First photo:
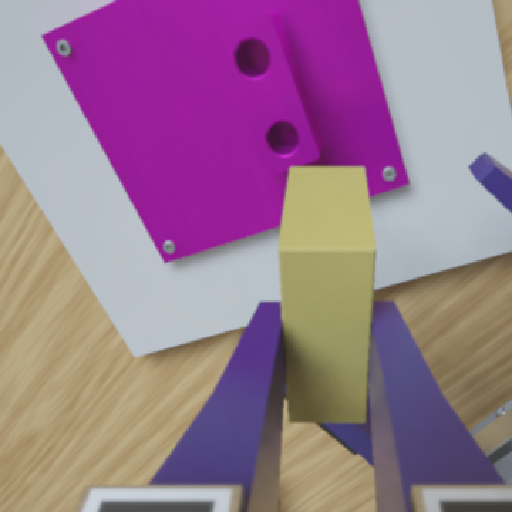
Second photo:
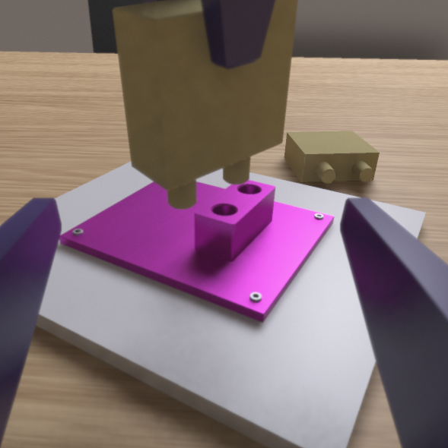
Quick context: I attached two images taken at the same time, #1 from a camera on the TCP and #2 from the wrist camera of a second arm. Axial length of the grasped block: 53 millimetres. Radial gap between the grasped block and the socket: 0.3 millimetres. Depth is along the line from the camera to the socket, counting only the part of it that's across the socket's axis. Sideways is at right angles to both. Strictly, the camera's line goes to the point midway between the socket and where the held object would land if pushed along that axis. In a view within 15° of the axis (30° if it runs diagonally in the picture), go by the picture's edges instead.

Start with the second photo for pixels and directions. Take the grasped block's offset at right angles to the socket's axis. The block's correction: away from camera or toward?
Away from the camera.

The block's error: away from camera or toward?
Toward the camera.

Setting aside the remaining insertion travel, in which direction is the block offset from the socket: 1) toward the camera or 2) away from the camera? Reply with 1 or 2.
1

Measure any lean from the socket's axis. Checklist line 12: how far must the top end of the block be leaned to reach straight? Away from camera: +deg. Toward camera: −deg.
7°

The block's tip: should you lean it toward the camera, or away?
toward

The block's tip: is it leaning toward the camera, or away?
away

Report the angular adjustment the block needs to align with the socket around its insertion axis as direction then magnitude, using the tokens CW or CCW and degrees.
CCW 20

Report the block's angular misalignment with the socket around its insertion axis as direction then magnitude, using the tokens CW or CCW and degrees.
CW 20

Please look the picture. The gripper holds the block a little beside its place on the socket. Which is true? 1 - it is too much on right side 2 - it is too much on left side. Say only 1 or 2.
2
